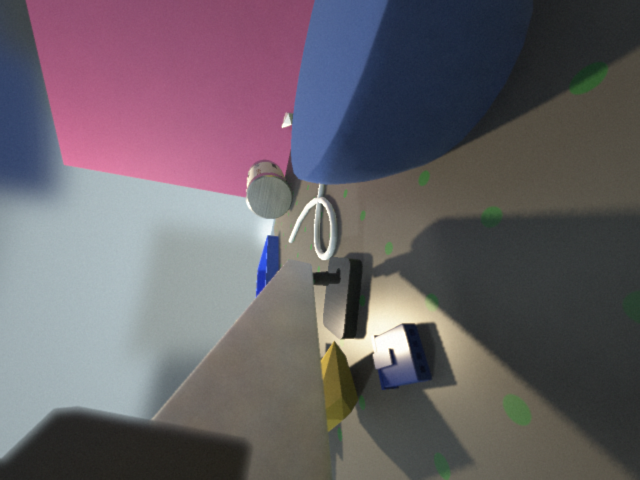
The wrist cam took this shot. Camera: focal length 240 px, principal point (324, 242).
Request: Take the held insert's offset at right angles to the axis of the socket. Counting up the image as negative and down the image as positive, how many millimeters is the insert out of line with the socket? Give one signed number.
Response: +3.0 mm
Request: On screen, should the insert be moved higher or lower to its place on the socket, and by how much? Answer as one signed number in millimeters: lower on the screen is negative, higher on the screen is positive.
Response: +3.0 mm
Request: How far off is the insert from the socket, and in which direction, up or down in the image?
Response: 3.0 mm down
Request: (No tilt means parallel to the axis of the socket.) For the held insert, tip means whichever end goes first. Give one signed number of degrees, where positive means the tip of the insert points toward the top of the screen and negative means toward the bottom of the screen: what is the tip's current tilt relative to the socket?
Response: 5
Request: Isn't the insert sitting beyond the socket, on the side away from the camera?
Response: No
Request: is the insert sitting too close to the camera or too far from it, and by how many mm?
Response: too close to the camera, 11.6 mm
